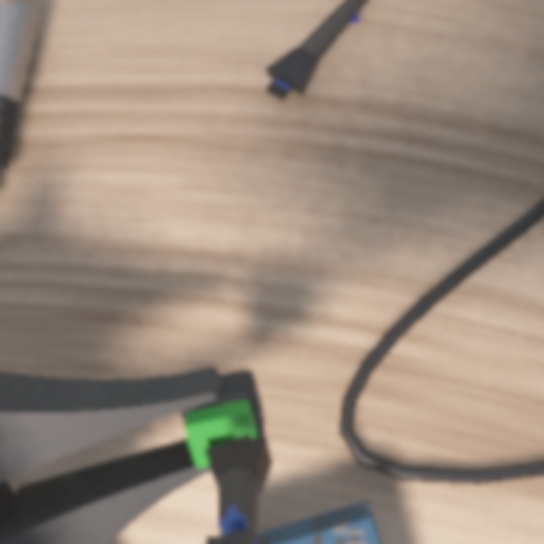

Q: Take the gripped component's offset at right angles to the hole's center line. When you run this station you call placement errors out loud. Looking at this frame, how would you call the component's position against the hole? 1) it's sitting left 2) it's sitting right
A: 2
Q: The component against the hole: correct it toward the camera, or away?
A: away
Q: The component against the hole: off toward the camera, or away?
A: toward the camera
